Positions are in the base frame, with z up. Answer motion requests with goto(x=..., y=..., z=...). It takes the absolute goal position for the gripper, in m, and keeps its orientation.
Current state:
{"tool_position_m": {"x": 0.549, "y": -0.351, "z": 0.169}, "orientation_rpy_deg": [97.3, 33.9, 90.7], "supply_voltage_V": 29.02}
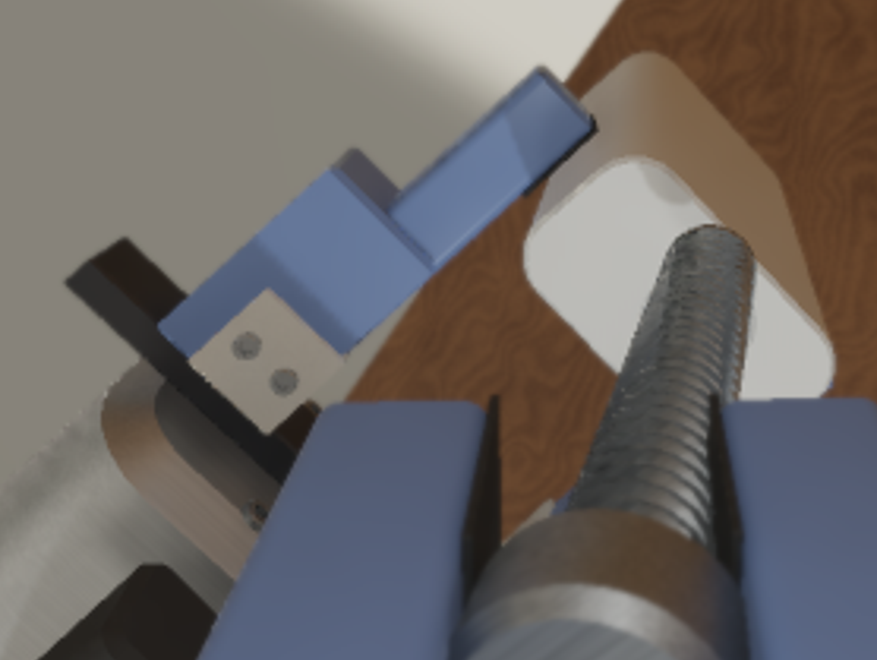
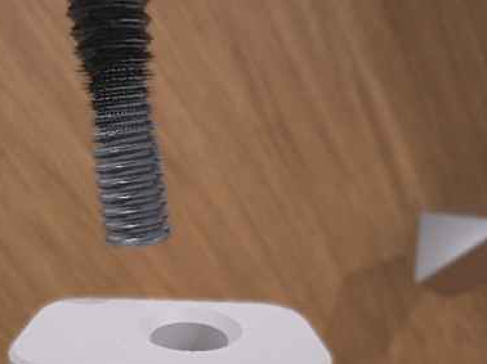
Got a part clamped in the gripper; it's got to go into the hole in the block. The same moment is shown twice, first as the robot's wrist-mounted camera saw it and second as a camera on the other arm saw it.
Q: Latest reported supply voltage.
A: 29.02 V
